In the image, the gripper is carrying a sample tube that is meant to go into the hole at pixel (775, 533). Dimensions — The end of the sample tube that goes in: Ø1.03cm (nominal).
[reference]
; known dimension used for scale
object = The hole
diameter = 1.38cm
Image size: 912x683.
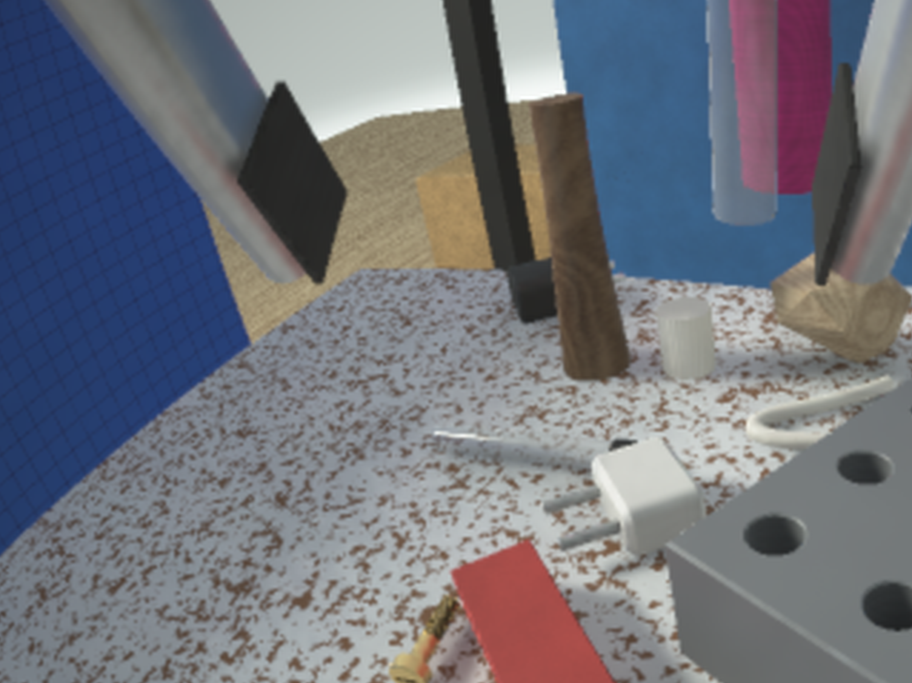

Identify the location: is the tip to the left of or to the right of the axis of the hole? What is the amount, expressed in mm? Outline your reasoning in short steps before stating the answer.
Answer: Tip at (745,216), hole at (775,533)
Gap along the axis ≈ 80.0 mm
Pushed straight in, it lands at (761,573)
Its miss has a component of 14.6 px left
Scale that way ≈ 4.46 px/mm
Offset = 14.6 / 4.46 = 3.3 mm
=> 3.3 mm left
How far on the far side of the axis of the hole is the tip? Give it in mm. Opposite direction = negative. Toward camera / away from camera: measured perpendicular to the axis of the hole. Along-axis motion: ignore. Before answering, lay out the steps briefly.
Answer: Tip at (745,216), hole at (775,533)
Gap along the axis ≈ 80.0 mm
Pushed straight in, it lands at (761,573)
Its miss has a component of 39.2 px to the near side
Scale that way ≈ 3.03 px/mm
Offset = 39.2 / 3.03 = 12.9 mm
=> -12.9
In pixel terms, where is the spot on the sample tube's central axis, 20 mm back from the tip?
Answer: (743,97)
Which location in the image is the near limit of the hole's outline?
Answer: (776,554)
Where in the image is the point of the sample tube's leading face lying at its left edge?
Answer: (716,216)
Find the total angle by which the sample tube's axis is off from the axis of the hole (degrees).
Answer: 3
